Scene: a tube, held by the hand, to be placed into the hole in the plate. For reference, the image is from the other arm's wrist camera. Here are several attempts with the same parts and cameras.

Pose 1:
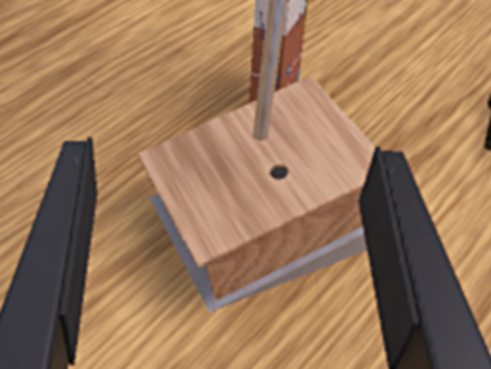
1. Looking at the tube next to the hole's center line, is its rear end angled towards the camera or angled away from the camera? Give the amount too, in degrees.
Away, 15.9 deg
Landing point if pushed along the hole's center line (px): (265, 166)

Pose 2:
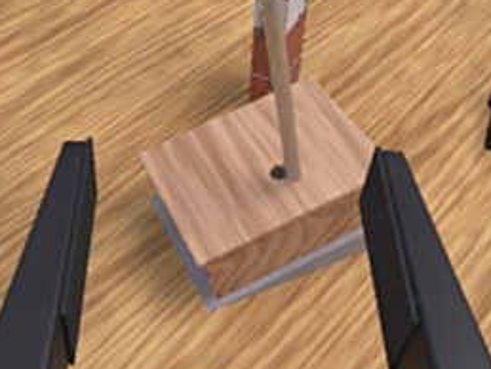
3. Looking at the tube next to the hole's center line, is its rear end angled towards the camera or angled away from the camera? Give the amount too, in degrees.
0.0 deg
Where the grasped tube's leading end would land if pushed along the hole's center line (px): (294, 181)

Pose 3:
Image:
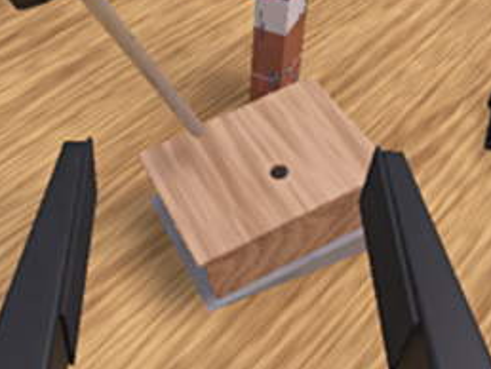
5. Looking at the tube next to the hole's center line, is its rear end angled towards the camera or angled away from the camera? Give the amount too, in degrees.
Towards, 14.9 deg
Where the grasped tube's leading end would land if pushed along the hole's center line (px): (203, 151)

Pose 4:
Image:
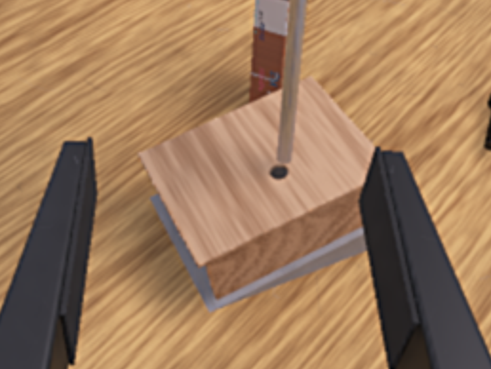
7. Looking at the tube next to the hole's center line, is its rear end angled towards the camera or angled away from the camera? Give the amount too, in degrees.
Away, 11.4 deg
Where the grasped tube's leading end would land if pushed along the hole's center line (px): (285, 166)

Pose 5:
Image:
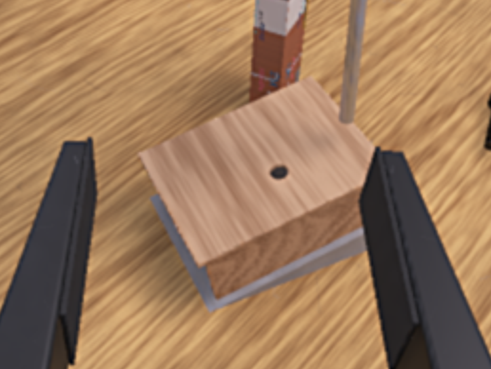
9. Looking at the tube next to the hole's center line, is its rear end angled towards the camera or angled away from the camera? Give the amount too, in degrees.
Away, 11.5 deg
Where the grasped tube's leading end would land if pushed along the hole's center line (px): (347, 137)
